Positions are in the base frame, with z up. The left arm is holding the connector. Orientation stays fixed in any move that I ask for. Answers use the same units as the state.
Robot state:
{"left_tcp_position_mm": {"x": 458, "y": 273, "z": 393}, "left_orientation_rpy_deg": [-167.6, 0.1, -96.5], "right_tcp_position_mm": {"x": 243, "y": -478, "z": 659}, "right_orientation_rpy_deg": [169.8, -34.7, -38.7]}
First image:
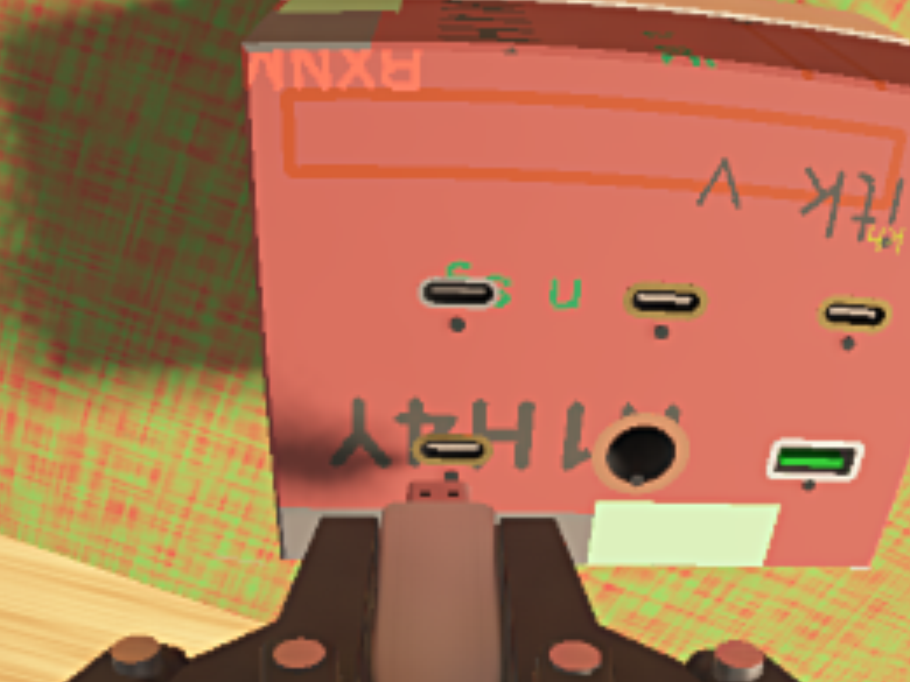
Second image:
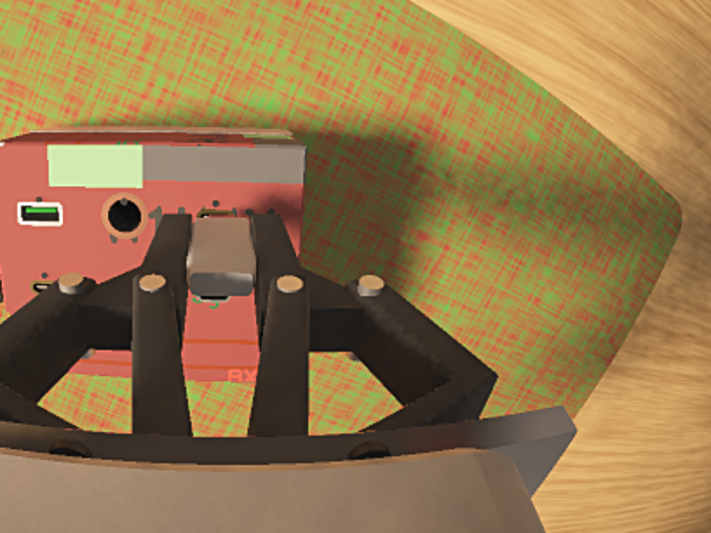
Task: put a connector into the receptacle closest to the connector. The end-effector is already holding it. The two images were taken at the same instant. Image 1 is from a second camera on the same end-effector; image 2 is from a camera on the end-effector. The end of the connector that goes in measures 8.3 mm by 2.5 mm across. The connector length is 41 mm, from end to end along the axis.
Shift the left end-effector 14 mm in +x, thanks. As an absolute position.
{"x": 472, "y": 273, "z": 393}
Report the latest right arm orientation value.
[169.8, -34.7, -38.7]
